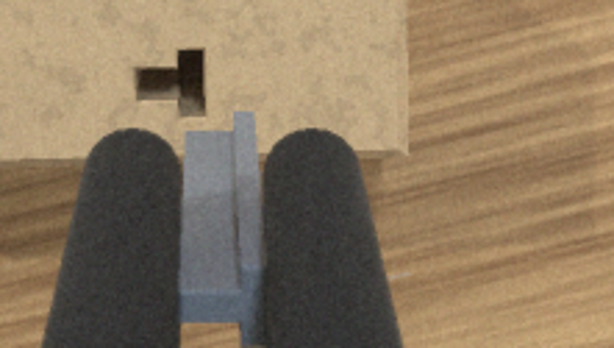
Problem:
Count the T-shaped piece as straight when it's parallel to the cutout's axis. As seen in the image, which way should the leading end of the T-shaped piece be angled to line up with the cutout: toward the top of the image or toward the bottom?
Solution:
bottom
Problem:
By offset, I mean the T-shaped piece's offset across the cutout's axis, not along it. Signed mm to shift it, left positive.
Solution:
6.0 mm
